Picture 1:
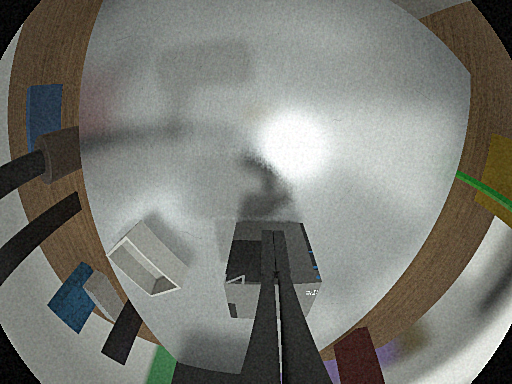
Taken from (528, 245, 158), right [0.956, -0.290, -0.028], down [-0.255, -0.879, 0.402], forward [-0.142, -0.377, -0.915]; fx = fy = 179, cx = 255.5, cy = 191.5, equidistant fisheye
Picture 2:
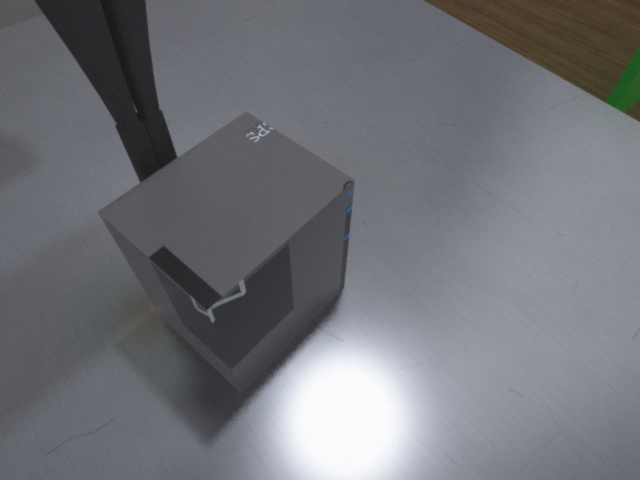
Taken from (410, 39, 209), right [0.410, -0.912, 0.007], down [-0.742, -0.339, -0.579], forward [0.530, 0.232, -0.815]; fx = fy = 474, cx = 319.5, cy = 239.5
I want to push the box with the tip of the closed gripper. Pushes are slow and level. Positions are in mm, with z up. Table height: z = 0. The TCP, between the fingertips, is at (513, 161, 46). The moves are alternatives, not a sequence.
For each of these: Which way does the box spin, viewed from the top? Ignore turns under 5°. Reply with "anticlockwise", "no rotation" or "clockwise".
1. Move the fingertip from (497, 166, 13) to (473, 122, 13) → anticlockwise
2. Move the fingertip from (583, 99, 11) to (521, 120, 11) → anticlockwise
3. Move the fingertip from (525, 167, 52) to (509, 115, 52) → clockwise
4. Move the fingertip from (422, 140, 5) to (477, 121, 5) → no rotation
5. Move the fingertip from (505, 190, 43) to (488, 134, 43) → anticlockwise
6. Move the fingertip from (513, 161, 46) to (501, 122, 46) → no rotation
